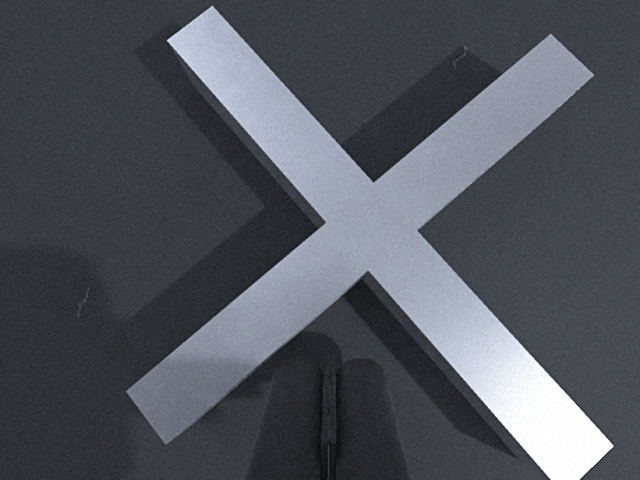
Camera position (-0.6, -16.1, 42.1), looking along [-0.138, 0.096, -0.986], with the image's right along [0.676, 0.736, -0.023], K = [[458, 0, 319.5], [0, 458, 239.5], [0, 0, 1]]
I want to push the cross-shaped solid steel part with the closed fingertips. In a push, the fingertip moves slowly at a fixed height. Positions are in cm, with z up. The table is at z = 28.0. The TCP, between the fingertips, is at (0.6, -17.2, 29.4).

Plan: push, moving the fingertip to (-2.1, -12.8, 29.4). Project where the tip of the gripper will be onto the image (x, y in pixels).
(377, 195)

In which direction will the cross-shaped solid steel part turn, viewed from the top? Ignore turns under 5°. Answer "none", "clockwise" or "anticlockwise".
none
